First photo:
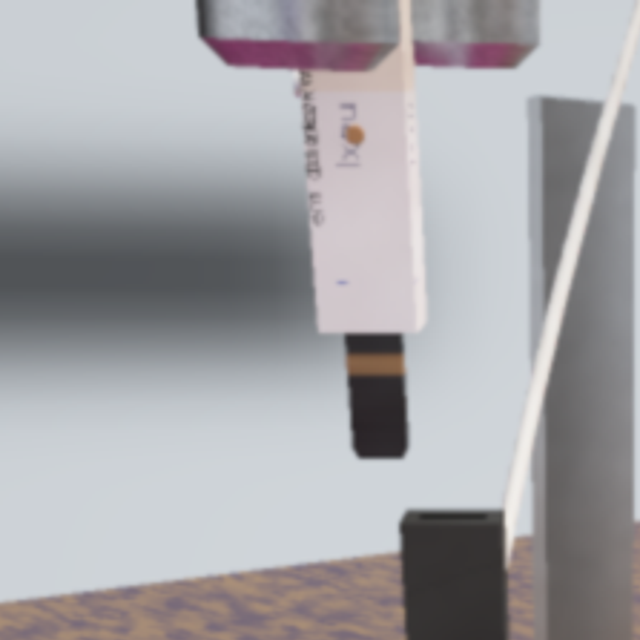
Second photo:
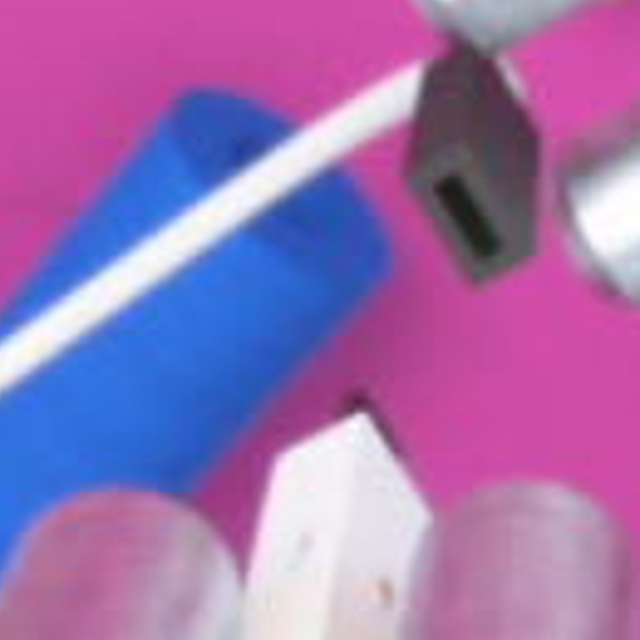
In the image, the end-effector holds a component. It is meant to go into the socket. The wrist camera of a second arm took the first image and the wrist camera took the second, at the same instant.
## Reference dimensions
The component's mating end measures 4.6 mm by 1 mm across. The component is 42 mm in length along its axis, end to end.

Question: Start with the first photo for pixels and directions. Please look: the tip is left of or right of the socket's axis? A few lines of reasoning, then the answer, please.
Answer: Tip at (381, 457), socket at (452, 516)
Gap along the axis ≈ 2.1 mm
Pushed straight in, it lands at (383, 482)
Its miss has a component of 67.9 px left
Scale that way ≈ 12.45 px/mm
Offset = 67.9 / 12.45 = 5.5 mm
Answer: left

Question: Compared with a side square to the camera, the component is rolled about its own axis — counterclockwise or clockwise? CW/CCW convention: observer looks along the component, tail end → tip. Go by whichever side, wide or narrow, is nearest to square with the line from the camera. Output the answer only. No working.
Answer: clockwise

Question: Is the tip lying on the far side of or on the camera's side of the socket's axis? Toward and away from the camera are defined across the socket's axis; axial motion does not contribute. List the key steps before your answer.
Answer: The first photo: tip at (381, 457), socket at (452, 516)
The second photo: tip at (373, 418), socket at (468, 217)
Let g be the gap along the axis, d the offset away from the first photo's camera, and s the offset to the right in the first photo
s ≈ -5.5 mm
In the first photo it looks 5.1 mm out along the axis: 0.96 g + 0.27 d + 0.01 s = 5.1
In the second photo it looks -4.0 mm across the axis (right is positive): -0.69 d - 0.72 s = -4.0
Solving: g = 2.1 mm, d = 11.5 mm
Answer: far side

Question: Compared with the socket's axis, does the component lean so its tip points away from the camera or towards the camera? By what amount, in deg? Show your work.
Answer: If it were straight, the component would be seen about 76° from end-on
It's seen about 76° from end-on
Its tail end leans 76 - 76 = 0°
Answer: 0°
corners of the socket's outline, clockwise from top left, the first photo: (420, 513), (487, 513), (485, 519), (417, 519)
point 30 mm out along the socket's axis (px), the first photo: (434, 107)
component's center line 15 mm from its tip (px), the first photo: (370, 273)
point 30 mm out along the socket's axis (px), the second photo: (443, 417)
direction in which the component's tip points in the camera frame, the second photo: [-0.01, -0.42, 0.91]
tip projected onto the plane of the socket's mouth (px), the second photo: (375, 405)
